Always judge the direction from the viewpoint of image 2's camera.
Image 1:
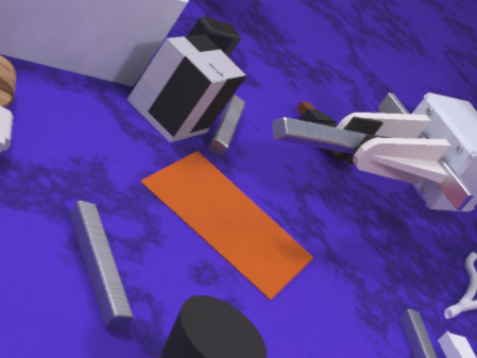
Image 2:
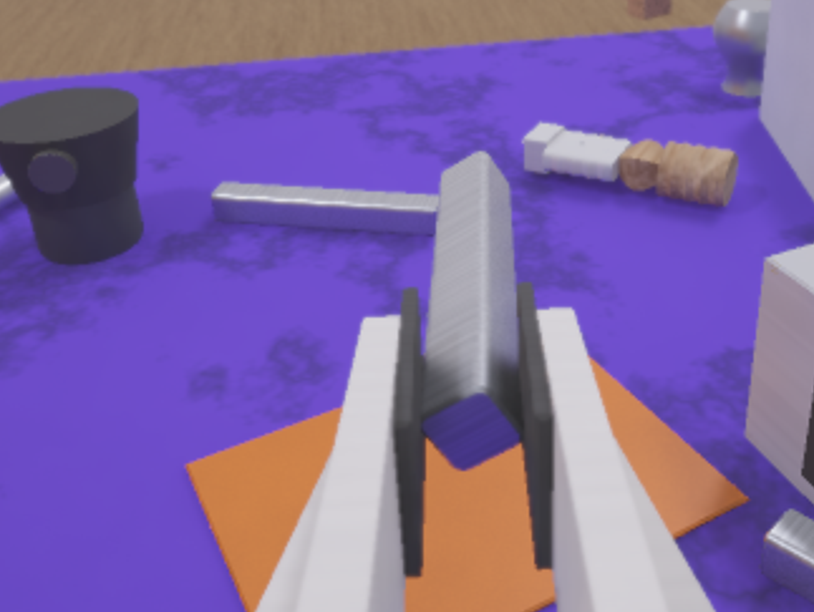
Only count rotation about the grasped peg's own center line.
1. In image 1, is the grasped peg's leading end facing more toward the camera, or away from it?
Toward
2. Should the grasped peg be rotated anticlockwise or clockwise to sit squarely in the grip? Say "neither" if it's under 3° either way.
Clockwise
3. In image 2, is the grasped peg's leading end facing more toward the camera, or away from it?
Away
